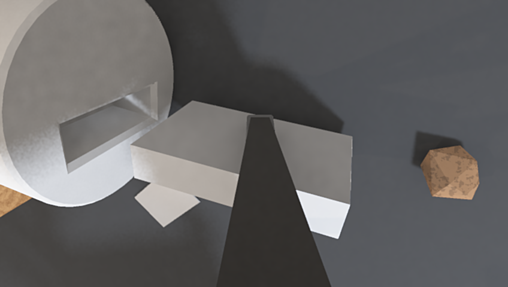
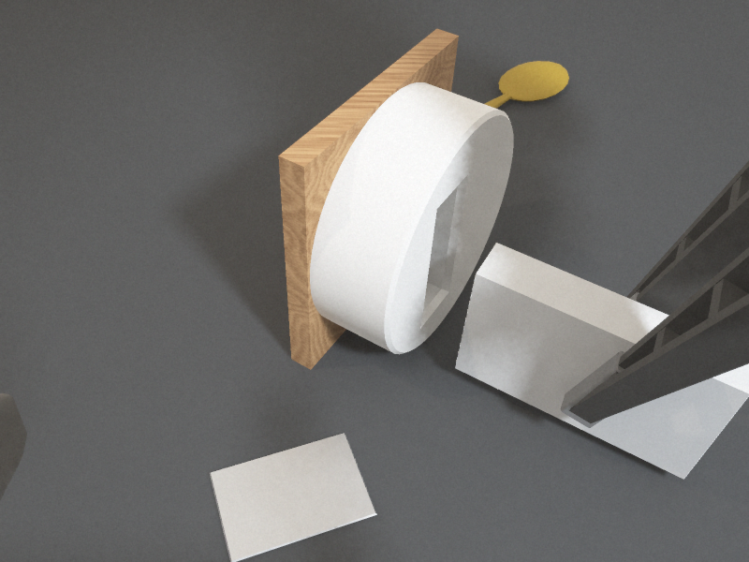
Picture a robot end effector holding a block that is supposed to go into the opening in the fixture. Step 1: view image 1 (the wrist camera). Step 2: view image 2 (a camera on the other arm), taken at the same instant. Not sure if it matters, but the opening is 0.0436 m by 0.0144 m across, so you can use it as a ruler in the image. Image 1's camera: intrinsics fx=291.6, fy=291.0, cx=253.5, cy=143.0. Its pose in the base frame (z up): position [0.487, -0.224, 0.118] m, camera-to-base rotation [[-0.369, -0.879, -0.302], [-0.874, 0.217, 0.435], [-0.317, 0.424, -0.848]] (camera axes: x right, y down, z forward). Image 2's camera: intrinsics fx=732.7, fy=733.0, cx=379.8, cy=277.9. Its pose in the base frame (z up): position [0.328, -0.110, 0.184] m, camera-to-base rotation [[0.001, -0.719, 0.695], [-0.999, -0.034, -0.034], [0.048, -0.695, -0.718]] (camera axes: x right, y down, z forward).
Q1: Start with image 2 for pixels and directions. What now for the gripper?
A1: Swing the block's rear end 2.5° to the near side, pivoting on its leading end. Shift the block 10.4 mm toward the top of the picture and 3.2 mm to the near side. Then guide it straight in.

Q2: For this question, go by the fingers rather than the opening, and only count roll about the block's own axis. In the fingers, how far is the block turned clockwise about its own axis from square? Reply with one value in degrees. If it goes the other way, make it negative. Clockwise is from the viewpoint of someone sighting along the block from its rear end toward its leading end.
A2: 0.9
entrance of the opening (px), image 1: [119, 121]
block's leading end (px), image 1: [166, 134]
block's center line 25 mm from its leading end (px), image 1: [225, 149]
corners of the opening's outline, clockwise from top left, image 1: [64, 125], [154, 87], [155, 118], [72, 166]
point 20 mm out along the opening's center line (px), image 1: [166, 135]
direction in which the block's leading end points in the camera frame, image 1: [-0.95, -0.23, 0.21]
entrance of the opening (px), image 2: [443, 254]
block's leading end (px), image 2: [474, 308]
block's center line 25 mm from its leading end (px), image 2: [556, 346]
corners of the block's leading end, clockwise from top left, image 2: [496, 242], [473, 337], [454, 367], [475, 273]
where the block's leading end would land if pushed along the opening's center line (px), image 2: [431, 288]
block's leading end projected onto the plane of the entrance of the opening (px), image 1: [136, 124]
